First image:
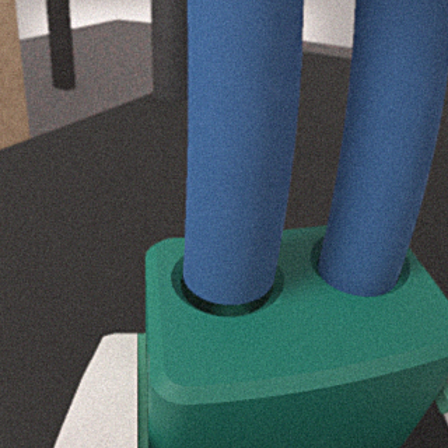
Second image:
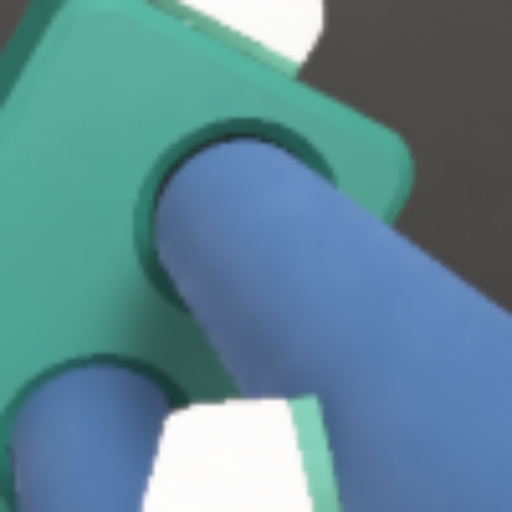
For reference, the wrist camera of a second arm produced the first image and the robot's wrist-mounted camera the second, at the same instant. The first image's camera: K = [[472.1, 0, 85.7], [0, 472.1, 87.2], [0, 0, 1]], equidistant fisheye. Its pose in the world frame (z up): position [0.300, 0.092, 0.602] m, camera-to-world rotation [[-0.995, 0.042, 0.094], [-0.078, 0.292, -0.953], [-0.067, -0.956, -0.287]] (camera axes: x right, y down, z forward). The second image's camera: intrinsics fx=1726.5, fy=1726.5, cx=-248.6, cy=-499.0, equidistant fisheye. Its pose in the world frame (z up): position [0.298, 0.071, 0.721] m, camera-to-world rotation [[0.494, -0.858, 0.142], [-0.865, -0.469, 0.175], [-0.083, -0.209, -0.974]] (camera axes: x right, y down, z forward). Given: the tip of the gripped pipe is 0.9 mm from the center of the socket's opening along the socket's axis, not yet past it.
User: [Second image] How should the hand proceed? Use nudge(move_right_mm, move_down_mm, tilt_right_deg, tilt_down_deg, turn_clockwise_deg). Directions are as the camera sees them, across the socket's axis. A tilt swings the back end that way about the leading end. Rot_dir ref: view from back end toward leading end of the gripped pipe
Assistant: nudge(0.0, -0.1, 0, 0, 0)
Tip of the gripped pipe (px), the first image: (228, 273)
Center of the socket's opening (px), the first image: (228, 276)
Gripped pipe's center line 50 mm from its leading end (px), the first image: (245, 10)
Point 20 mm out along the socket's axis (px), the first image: (237, 189)
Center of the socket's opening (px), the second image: (238, 221)
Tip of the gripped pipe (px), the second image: (239, 224)
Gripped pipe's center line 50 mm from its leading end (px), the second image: (351, 345)
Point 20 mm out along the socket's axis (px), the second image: (274, 261)
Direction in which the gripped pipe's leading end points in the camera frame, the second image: [0.10, 0.22, 0.97]
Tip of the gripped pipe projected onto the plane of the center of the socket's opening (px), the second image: (238, 222)
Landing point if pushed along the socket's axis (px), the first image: (228, 276)
